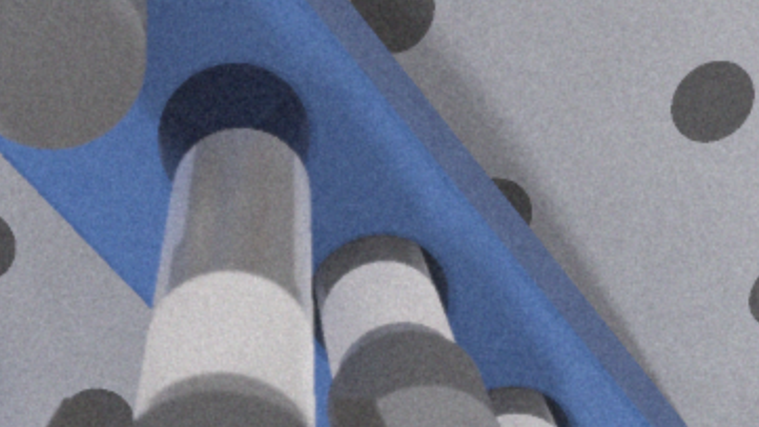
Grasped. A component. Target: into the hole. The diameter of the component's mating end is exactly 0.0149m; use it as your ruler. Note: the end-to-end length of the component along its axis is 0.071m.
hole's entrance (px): (234, 142)
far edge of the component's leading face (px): (248, 246)
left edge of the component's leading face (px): (180, 196)
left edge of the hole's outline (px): (157, 152)
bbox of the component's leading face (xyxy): [180, 131, 302, 247]
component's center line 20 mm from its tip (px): (235, 272)
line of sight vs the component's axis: 23.2 degrees
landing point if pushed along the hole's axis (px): (234, 131)
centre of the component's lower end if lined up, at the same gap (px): (241, 202)
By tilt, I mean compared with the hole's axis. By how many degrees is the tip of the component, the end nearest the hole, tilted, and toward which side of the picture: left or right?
4.4° to the right
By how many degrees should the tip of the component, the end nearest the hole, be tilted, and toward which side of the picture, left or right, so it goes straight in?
4.4° to the left
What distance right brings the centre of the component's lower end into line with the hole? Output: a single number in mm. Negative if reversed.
-0.2
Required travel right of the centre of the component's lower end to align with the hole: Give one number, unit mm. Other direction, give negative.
-0.2
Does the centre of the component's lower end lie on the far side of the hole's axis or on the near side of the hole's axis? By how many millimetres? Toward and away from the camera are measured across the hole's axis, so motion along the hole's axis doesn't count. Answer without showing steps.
1.3 mm to the near side
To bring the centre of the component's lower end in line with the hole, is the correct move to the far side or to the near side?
far side
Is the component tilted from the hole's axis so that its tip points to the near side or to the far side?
near side
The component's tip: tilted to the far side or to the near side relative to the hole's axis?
near side
